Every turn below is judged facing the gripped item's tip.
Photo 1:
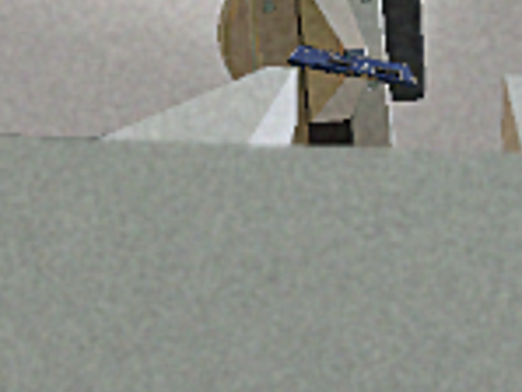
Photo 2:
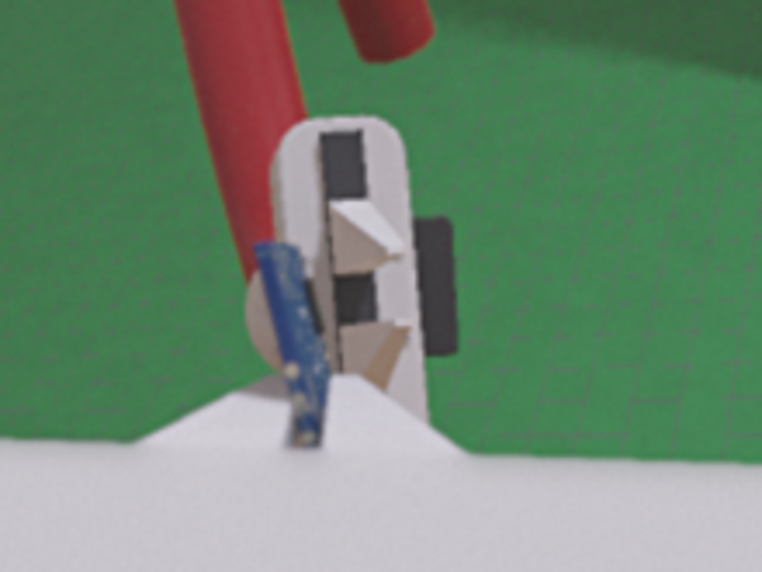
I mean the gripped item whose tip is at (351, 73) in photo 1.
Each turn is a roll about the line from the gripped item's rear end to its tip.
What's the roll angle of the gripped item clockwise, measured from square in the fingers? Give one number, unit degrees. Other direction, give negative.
16
